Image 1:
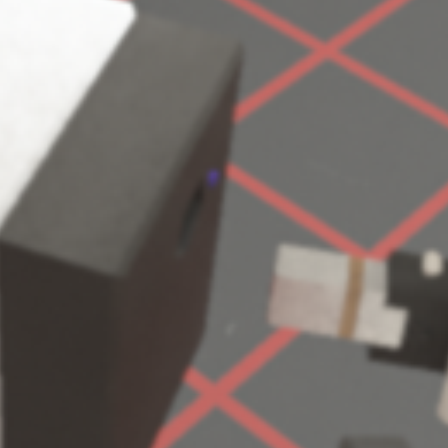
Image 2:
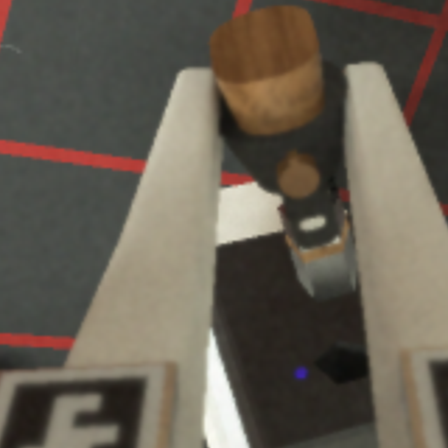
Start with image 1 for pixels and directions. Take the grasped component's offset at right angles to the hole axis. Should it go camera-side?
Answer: Yes.
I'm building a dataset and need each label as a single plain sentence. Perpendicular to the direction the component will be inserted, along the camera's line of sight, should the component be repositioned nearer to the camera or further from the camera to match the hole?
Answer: It should be repositioned nearer to the camera.
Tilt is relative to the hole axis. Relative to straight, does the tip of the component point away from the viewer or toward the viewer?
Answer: toward
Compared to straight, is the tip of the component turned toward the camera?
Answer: Yes
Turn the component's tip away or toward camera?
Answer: away
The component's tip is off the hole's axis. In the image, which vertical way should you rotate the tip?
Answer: Up
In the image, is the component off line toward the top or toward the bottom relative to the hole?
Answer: Toward the bottom
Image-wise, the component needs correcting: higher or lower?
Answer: Higher
